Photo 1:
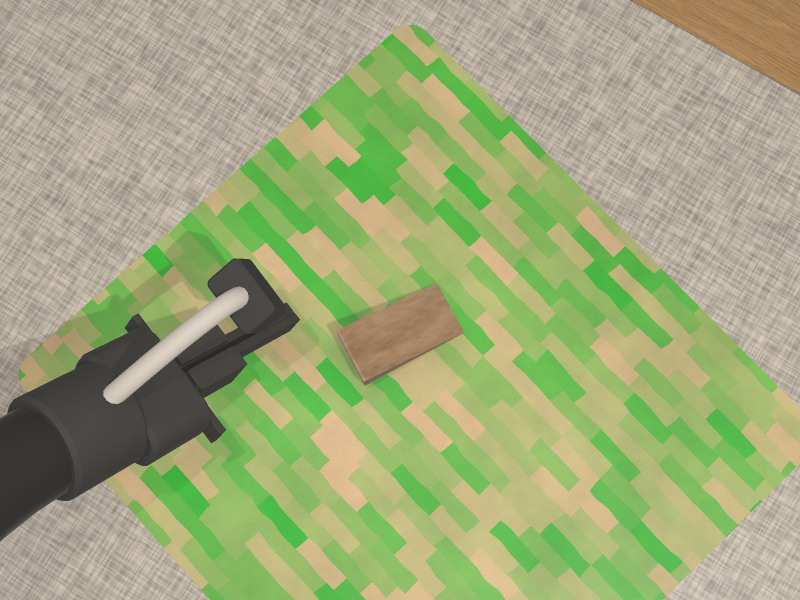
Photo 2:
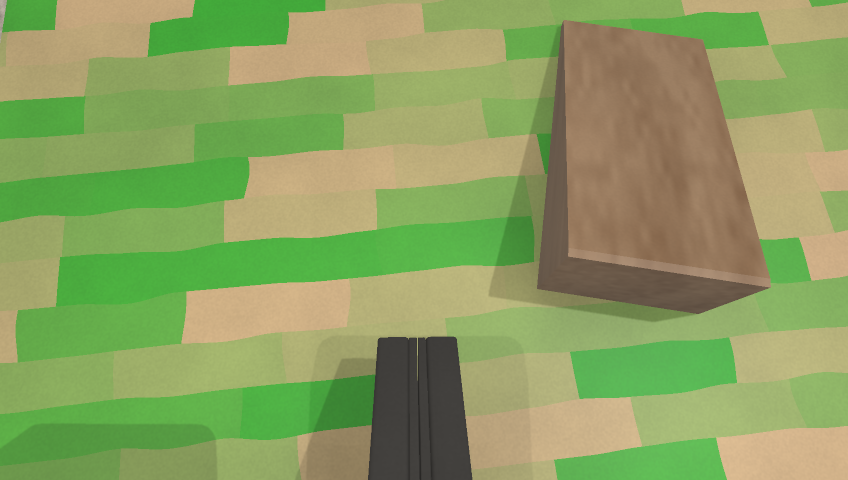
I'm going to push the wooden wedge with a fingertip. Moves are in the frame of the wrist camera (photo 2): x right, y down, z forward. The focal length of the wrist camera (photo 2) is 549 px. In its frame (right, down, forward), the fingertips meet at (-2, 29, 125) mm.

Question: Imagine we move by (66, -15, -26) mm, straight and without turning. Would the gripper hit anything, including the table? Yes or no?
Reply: No

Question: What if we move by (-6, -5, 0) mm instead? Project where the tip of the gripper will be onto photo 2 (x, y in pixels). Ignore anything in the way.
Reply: (391, 343)

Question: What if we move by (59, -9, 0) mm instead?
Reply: (678, 328)
